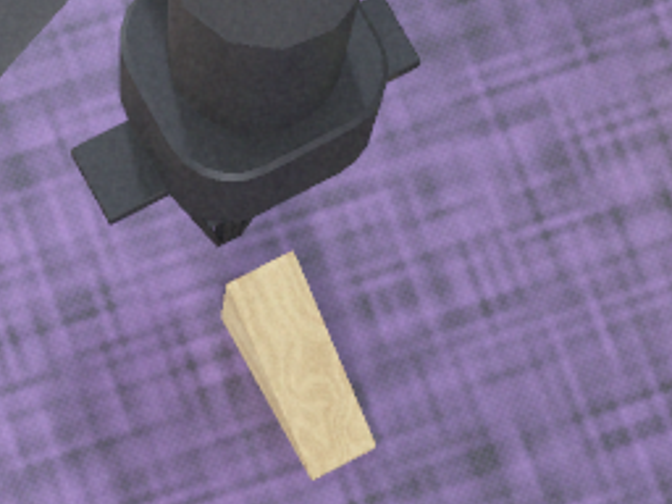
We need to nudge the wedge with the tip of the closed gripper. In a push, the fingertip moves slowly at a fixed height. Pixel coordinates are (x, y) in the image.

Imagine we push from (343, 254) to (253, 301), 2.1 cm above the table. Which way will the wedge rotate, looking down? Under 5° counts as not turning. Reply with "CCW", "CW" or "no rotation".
CCW
